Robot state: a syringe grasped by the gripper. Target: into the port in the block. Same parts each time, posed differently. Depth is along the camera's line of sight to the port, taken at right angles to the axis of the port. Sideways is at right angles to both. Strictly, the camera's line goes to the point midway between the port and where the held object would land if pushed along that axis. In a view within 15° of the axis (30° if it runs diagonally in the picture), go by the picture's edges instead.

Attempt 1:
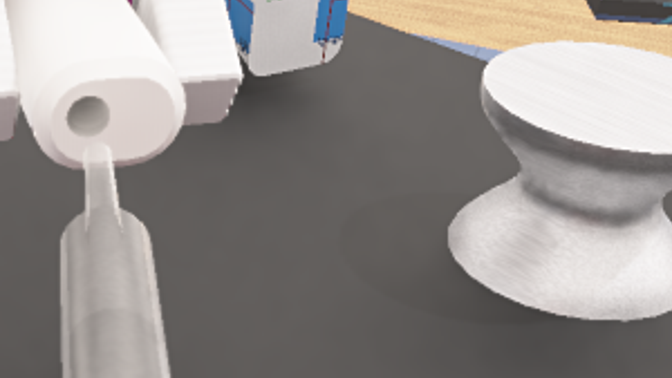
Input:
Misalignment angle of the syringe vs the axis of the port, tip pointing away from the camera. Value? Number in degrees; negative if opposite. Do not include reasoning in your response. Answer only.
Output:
8
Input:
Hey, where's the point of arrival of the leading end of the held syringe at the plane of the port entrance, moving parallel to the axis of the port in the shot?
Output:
(83, 126)
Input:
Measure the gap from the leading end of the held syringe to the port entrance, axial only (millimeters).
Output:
7

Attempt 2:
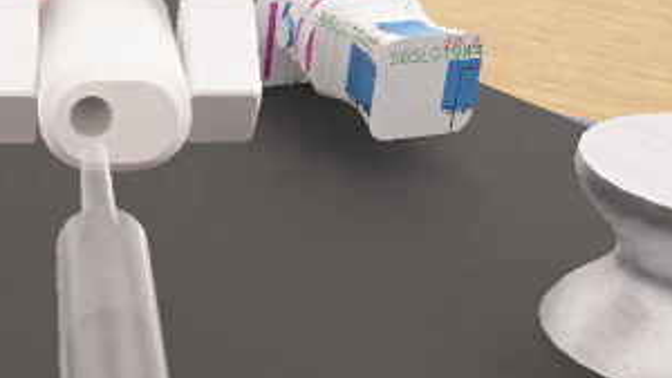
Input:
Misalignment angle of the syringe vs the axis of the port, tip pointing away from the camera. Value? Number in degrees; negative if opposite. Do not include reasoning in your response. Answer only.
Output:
0
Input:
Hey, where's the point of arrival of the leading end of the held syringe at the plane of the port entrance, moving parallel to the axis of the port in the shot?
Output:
(90, 116)
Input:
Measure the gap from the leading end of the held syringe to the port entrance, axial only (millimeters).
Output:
12

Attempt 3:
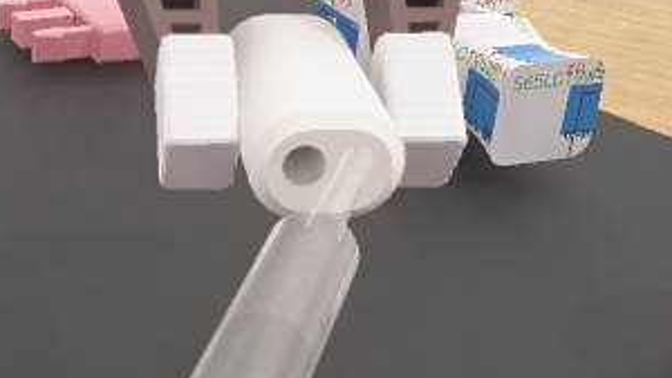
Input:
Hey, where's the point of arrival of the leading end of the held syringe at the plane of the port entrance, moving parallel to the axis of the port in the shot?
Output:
(342, 124)
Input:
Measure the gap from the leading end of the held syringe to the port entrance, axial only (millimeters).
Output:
10
